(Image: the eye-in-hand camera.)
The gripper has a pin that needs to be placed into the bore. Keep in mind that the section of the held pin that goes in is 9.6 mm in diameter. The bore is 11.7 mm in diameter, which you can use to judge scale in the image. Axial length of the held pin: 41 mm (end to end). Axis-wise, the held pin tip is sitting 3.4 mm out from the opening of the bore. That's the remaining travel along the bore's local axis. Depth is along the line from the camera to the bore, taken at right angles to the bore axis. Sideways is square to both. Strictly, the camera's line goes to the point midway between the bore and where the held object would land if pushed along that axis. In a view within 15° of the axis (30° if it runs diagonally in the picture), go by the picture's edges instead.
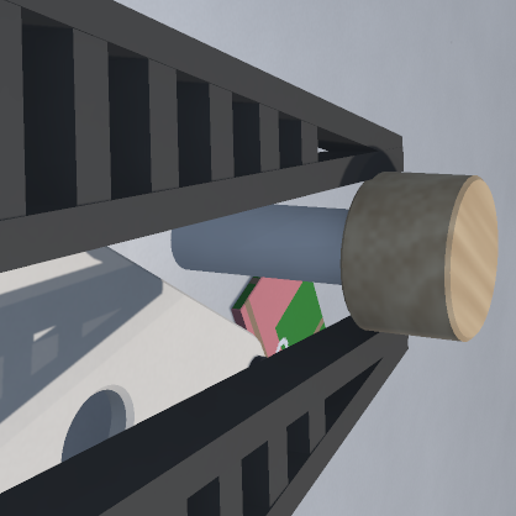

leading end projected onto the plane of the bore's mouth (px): (172, 231)
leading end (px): (192, 234)
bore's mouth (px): (99, 439)
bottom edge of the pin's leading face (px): (184, 269)
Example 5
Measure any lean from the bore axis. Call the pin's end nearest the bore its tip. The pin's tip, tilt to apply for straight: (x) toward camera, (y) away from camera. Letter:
x
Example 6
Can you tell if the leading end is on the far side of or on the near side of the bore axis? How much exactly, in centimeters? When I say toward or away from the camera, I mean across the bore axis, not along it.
far side, 0.35 cm
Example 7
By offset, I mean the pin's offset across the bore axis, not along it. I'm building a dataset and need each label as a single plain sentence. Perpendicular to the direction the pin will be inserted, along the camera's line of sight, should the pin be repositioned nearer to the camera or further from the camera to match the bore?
It should be repositioned nearer to the camera.
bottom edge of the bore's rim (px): (86, 490)
